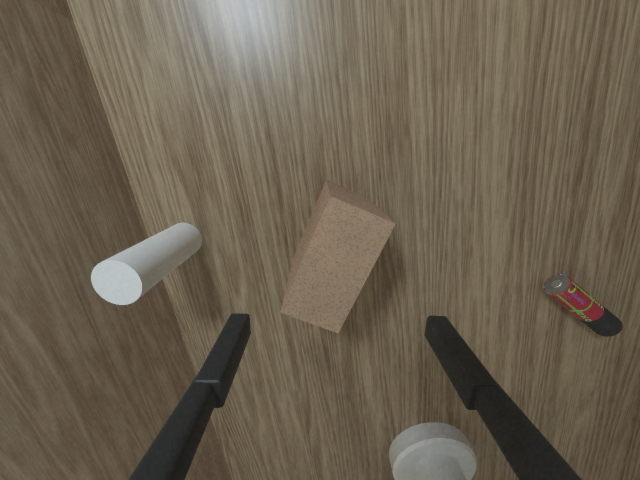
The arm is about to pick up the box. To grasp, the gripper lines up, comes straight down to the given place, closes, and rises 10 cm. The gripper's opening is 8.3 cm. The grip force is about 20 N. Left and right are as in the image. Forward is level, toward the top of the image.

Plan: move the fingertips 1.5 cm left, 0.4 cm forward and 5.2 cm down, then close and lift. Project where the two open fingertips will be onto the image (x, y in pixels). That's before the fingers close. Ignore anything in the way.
(246, 270) and (373, 271)

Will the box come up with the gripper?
Yes
